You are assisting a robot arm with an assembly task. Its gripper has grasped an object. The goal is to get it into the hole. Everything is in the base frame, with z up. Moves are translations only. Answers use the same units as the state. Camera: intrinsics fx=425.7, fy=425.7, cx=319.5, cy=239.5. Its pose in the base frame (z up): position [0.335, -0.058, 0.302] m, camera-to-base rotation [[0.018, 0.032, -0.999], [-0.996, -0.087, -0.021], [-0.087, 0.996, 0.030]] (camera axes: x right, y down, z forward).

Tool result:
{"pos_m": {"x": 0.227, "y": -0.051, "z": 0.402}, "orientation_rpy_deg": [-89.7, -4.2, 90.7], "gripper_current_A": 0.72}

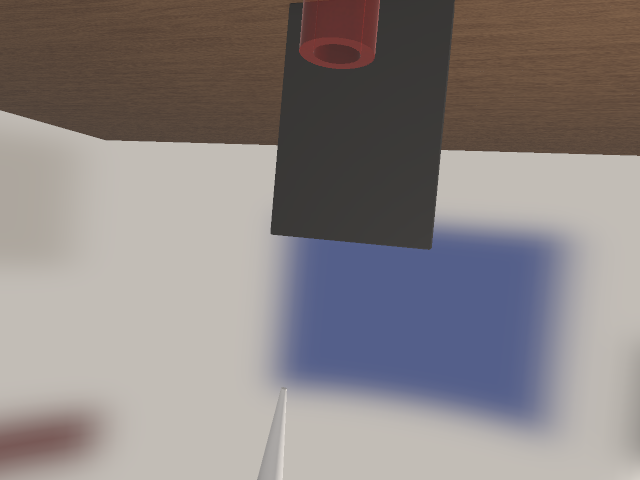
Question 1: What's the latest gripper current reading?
0.72 A
